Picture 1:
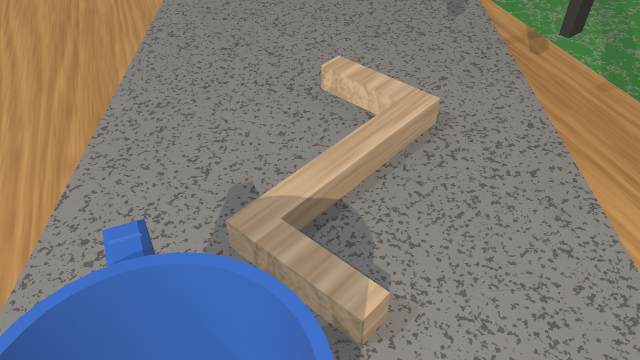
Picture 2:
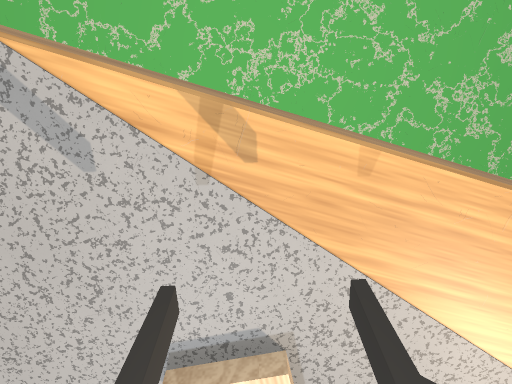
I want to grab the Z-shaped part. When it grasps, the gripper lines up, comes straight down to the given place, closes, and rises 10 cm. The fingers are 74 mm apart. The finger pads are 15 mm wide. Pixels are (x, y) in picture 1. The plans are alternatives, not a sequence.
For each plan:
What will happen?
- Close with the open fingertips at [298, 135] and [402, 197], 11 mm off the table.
It's held firmly, and lifts cleanly.
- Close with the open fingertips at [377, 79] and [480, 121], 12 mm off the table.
A finger hits the Z-shaped part on the way in.
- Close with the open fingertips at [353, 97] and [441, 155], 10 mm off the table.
A finger hits the Z-shaped part on the way in.
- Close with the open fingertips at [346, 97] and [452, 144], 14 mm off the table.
It's held firmly, and lifts cleanly.
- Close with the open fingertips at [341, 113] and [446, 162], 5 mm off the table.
It's held firmly, and lifts cleanly.
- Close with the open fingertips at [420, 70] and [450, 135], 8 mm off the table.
A finger catches its edge, and pushes it aside.
